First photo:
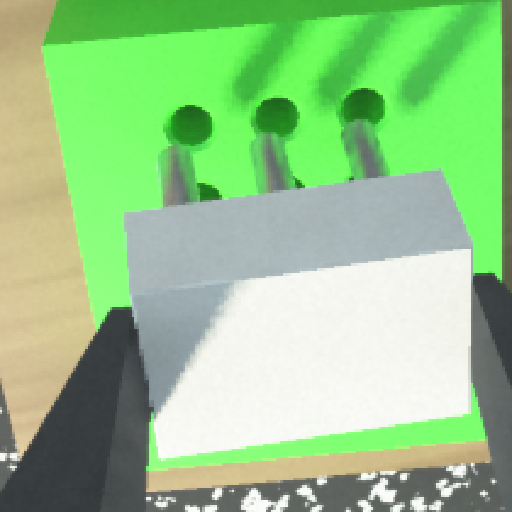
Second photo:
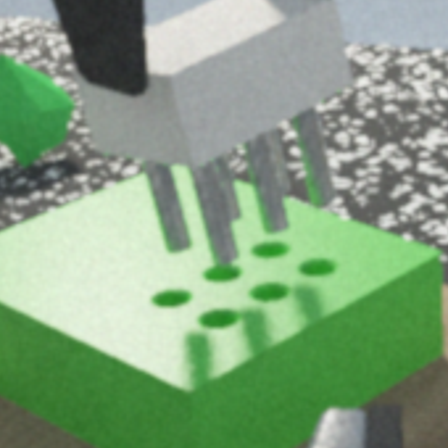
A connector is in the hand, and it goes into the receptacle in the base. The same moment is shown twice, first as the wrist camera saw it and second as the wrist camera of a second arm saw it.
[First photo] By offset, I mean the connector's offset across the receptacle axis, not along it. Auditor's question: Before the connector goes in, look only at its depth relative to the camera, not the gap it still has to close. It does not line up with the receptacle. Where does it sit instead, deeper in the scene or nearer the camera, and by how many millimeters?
Nearer the camera, 1 mm

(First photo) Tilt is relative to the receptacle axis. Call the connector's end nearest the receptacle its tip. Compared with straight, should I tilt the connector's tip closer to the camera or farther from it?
Farther from the camera.

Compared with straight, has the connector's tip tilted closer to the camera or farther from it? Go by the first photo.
Closer to the camera.

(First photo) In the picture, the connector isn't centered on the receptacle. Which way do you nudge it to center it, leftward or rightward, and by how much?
Rightward, 2 mm

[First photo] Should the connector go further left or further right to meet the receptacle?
right

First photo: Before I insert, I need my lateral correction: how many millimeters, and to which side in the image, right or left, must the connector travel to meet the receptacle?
2 mm, right

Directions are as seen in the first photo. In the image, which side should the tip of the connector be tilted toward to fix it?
Right

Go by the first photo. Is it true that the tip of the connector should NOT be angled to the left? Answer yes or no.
yes

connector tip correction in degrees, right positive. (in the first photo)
5
